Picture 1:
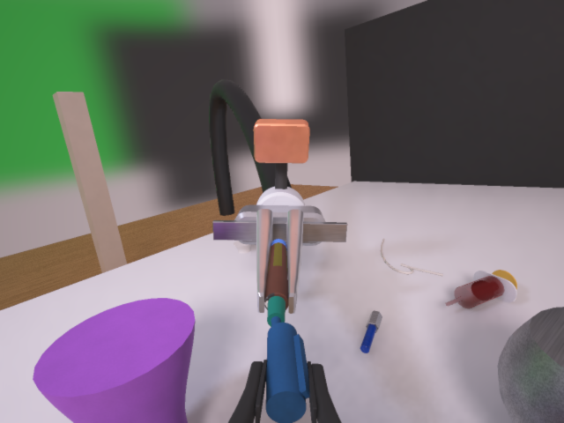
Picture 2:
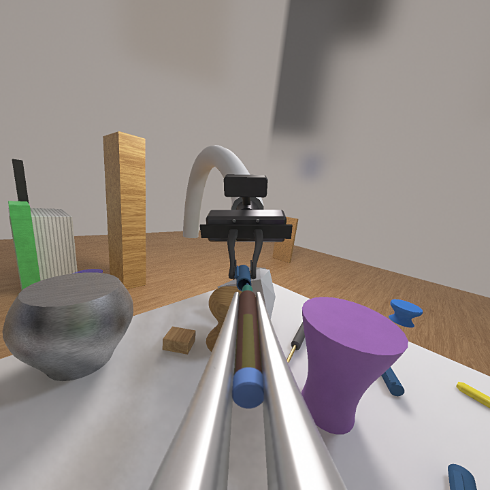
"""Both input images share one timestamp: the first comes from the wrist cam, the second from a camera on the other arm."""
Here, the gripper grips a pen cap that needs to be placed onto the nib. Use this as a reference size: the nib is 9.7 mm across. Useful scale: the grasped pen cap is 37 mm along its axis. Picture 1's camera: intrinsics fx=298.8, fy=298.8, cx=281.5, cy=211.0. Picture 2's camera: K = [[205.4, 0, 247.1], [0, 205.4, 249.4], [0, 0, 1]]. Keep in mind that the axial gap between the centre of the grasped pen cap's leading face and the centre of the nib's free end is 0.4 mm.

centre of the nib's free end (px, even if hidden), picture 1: (275, 333)
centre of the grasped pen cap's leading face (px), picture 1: (282, 334)
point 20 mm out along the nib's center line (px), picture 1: (274, 366)
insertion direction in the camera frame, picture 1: [0.00, -0.25, 0.97]
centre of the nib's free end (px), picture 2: (247, 284)
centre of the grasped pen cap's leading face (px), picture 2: (243, 284)
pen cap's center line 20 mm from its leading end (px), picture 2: (243, 276)
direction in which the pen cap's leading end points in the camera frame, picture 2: [0.04, 0.25, -0.97]
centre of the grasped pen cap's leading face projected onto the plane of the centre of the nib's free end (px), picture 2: (243, 284)
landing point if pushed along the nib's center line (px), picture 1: (282, 334)
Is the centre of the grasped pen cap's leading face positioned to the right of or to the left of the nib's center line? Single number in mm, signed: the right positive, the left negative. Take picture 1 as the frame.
3.1
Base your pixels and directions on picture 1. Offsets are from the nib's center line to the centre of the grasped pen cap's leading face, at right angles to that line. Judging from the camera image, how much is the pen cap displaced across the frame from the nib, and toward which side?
3.1 mm toward the right
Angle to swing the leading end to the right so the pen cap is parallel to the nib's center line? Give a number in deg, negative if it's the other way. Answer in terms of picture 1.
2.0
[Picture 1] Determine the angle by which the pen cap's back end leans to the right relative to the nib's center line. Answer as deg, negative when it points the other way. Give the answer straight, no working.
2.0
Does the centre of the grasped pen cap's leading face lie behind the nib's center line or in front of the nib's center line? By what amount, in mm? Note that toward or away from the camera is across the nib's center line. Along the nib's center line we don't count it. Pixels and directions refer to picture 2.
0.3 mm behind
